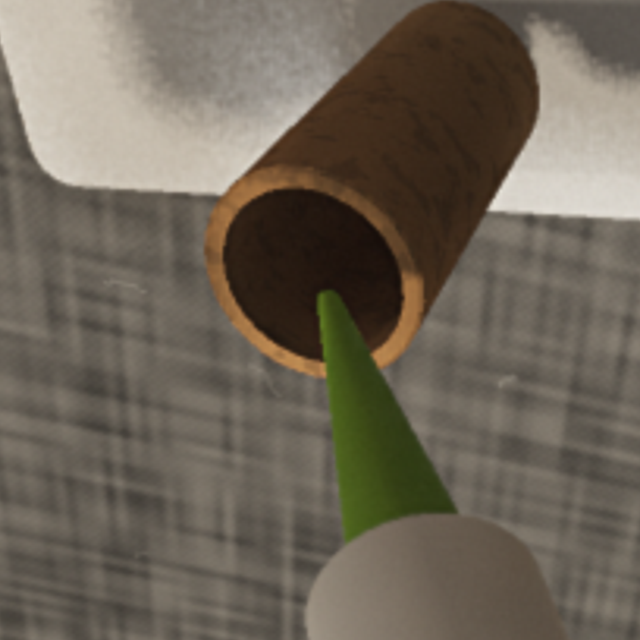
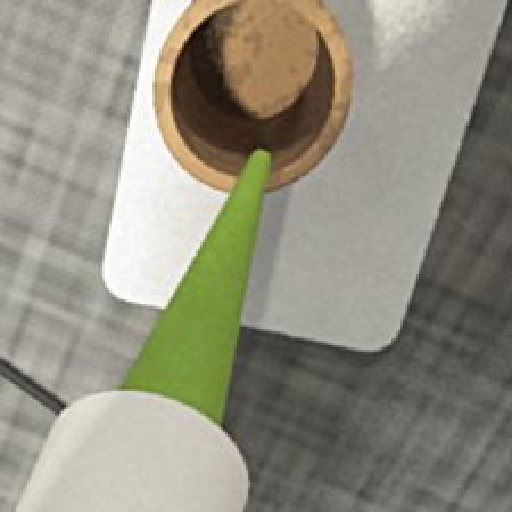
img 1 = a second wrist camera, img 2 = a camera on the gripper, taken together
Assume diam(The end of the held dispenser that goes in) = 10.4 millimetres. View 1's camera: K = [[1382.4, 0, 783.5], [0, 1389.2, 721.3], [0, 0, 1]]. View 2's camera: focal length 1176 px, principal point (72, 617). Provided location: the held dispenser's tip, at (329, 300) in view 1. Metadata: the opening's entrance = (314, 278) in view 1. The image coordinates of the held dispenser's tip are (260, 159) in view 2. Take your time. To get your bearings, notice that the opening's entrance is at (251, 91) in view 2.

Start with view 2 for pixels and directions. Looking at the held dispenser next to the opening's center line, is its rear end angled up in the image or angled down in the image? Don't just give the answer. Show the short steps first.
Leading end at (260, 159)
30 mm back along its center line: (191, 348)
If it were straight, that would be at (261, 224)
The difference has a component of 135.4 px down in the image
At about 11.8 px/mm, that's 135.4 / 11.8 = 11.5 mm
Its rear end leans asin(11.5 / 30) = 23° that way, so its leading end points up in the image
Final answer: down
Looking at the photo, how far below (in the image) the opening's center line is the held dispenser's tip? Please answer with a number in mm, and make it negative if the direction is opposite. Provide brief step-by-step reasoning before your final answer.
Leading end at (260, 159), opening at (251, 91)
Gap along the axis ≈ 10.3 mm
Pushed straight in, it lands at (260, 143)
Its miss has a component of 51.6 px down in the image
Scale that way ≈ 9.87 px/mm
Offset = 51.6 / 9.87 = 5.2 mm
Final answer: 5.2
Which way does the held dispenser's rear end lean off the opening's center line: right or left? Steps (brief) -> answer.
Leading end at (260, 159)
30 mm back along its center line: (191, 348)
If it were straight, that would be at (261, 224)
The difference has a component of 61.7 px left
At about 11.78 px/mm, that's 61.7 / 11.78 = 5.2 mm
Its rear end leans asin(5.2 / 30) = 10° that way, so its leading end points right
Final answer: left
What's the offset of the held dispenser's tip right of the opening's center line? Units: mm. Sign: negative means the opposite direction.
1.4
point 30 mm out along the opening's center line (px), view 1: (205, 420)
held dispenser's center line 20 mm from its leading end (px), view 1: (367, 418)
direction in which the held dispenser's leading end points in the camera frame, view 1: [-0.37, -0.68, 0.63]
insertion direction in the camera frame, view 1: [0.04, -0.63, 0.77]
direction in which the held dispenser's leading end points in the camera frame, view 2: [0.30, -0.78, 0.56]
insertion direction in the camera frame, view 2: [0.14, -0.51, 0.85]
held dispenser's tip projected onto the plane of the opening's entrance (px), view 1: (359, 258)
